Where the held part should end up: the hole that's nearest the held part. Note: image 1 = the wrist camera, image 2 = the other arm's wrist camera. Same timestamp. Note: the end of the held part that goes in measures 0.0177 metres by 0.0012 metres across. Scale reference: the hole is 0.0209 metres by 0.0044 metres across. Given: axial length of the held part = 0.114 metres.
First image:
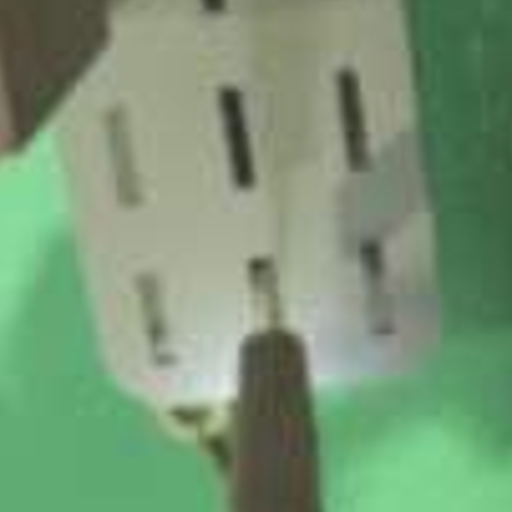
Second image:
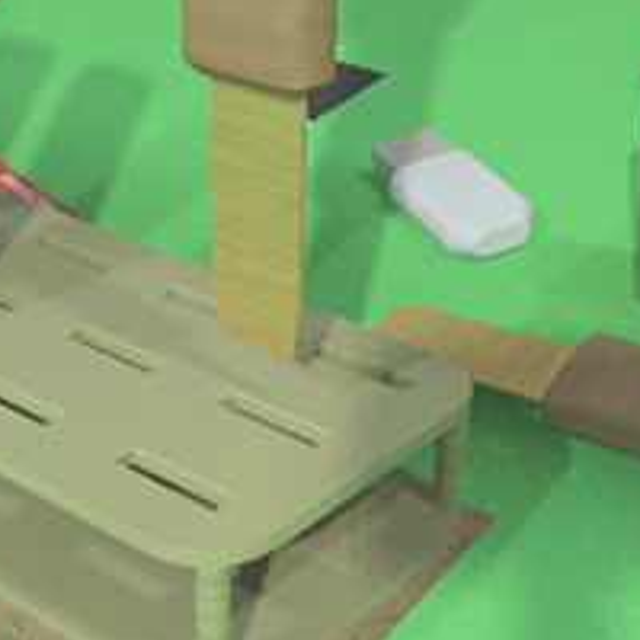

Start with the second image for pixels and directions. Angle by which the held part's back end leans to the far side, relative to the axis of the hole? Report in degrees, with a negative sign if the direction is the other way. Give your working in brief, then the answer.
If it were straight, the held part would be seen about 63° from end-on
It's seen about 63° from end-on
Its back end leans 63 - 63 = 0°
Answer: 0
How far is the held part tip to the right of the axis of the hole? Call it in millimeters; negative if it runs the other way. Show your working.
Leading end at (257, 346), hole at (273, 417)
Gap along the axis ≈ 9.1 mm
Pushed straight in, it lands at (256, 395)
Its miss has a component of 16.3 px left
Scale that way ≈ 6.21 px/mm
Offset = 16.3 / 6.21 = 2.6 mm
Answer: -2.6
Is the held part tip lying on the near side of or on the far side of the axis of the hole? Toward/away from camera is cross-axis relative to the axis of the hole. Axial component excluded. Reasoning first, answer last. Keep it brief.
The second image: leading end at (257, 346), hole at (273, 417)
The first image: leading end at (278, 290), hole at (266, 304)
Let g be the gap along the axis, d the offset away from the second image's camera, and s the offset to the right in the second image
s ≈ -2.6 mm
In the second image it looks 11.4 mm out along the axis: 0.86 g + 0.51 d = 11.4
In the first image it looks -2.9 mm out along the axis: 0.4 g - 0.71 d + 0.58 s = -2.9
Solving: g = 9.1 mm, d = 7.1 mm
Answer: far side
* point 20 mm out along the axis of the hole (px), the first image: (265, 346)
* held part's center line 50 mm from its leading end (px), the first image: (279, 412)
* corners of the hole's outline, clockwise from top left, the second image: (215, 401), (233, 391), (333, 434), (315, 445)
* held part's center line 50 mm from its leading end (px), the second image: (258, 28)
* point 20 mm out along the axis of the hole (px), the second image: (274, 303)
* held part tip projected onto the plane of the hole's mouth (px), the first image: (278, 273)
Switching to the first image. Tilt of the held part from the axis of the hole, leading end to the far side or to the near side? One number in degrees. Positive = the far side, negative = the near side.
0
